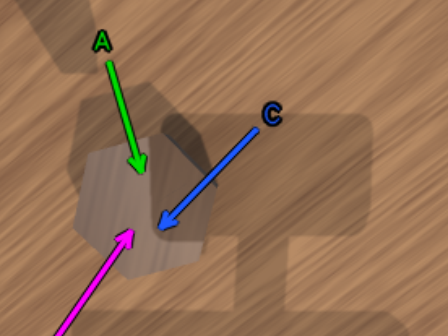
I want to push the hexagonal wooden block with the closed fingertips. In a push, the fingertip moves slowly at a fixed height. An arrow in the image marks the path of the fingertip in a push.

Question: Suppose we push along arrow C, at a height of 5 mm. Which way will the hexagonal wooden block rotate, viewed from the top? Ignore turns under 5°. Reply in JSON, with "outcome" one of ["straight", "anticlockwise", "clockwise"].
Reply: {"outcome": "clockwise"}
